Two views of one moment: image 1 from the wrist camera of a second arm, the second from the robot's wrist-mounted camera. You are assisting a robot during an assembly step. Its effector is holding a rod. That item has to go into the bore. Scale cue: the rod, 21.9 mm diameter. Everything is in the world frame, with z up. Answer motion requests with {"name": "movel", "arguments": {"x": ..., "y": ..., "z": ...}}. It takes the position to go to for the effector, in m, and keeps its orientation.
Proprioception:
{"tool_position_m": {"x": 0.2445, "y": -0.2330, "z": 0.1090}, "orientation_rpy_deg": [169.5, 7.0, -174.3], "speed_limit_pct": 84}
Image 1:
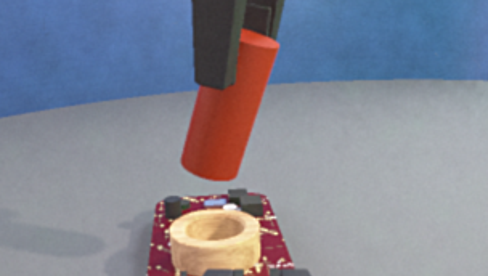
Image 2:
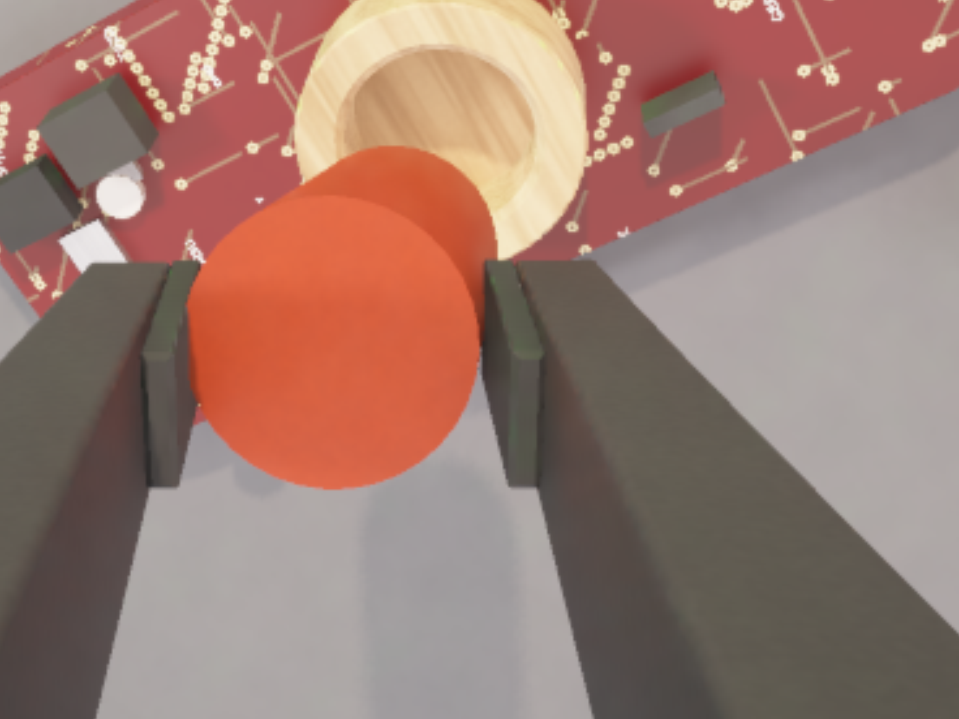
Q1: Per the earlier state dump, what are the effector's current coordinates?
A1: {"x": 0.2445, "y": -0.2330, "z": 0.1090}
